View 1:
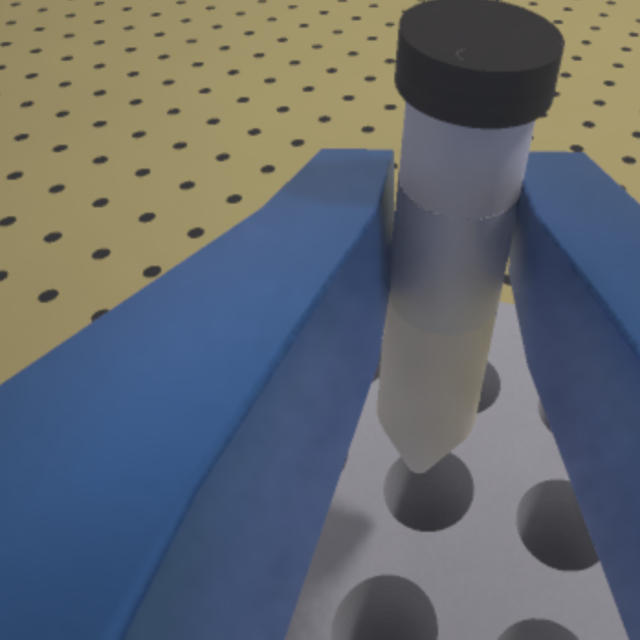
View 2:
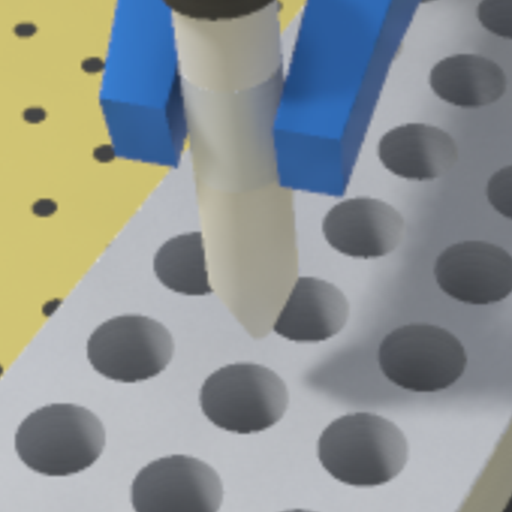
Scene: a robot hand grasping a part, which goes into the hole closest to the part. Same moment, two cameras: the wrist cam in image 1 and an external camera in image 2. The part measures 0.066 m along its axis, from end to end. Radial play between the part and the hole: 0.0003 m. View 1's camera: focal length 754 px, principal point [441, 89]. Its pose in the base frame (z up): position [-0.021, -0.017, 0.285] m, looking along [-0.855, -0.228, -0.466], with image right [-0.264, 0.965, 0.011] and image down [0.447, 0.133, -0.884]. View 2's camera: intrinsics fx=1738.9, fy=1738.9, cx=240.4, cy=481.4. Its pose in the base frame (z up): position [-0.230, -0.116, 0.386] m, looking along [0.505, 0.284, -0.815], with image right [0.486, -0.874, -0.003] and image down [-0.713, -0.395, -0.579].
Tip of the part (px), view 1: [418, 462]
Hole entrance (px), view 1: [428, 487]
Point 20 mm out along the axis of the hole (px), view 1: [429, 393]
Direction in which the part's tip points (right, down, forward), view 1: [-0.10, 0.86, 0.50]
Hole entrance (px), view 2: [244, 397]
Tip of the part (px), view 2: [259, 331]
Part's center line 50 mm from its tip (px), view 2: [229, 49]
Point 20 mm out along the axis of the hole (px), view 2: [243, 309]
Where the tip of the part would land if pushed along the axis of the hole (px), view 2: [259, 379]
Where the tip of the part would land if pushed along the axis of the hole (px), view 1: [418, 513]

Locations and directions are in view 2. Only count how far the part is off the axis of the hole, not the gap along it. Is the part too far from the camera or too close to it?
Too far from the camera, by 3.5 mm.

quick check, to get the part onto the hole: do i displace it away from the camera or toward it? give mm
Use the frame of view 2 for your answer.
toward the camera, 3.5 mm

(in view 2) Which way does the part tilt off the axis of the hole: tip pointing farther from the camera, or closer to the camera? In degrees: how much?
Closer, 3.8 deg

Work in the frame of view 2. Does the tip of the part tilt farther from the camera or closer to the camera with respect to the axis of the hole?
Closer

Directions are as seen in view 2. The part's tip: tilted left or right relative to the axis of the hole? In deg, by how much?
Right, 4.6 deg

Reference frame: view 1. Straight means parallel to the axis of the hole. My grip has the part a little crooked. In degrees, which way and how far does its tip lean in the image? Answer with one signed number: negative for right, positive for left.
5.3°

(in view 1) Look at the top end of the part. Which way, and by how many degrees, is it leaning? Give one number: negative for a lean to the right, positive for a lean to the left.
-5.3°
